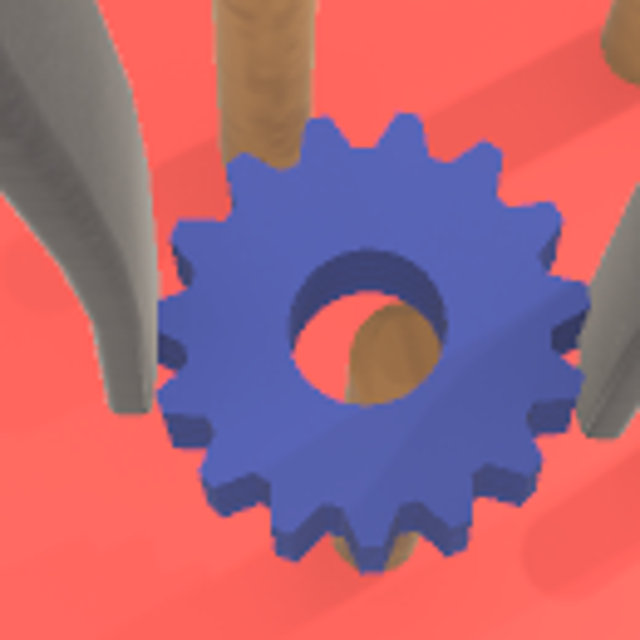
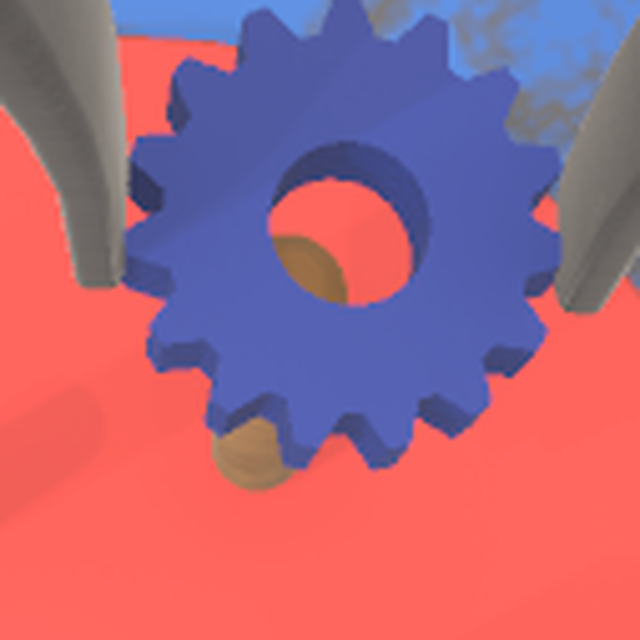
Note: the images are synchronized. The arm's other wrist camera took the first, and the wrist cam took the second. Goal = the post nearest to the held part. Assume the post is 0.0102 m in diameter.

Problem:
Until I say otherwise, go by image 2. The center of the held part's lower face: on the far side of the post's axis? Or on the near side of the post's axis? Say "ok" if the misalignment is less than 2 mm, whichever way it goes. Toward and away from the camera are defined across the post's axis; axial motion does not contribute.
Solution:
far side

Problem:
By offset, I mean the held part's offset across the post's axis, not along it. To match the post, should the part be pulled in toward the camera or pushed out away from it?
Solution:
Pulled in

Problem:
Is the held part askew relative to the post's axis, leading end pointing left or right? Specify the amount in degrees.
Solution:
left, 4°

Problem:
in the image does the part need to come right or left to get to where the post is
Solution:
left

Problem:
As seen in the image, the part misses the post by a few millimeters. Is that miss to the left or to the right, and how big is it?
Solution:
To the right, 3 mm
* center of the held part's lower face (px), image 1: [367, 367]
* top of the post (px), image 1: [411, 350]
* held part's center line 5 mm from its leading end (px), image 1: [367, 340]
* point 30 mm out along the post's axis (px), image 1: [449, 160]
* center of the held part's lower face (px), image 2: [335, 257]
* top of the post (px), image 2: [288, 285]
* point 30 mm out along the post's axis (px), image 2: [321, 116]
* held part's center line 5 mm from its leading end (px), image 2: [345, 234]
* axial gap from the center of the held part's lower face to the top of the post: 1 mm
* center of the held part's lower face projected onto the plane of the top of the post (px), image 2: [333, 263]
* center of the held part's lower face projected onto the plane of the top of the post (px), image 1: [366, 373]
